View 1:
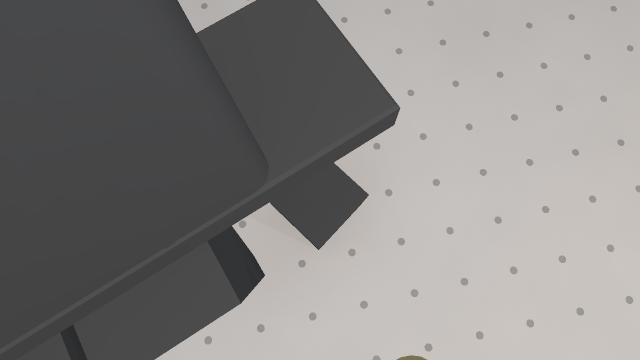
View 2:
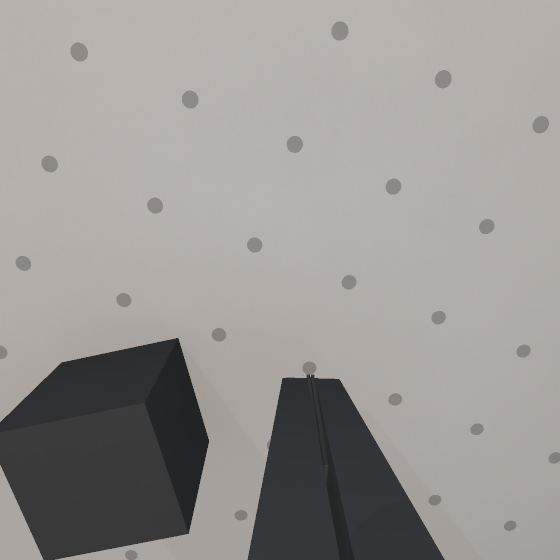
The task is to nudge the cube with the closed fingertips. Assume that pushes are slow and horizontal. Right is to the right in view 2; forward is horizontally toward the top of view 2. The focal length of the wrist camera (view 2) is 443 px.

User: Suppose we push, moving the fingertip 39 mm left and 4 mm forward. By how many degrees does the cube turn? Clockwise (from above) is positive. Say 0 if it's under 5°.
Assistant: -22
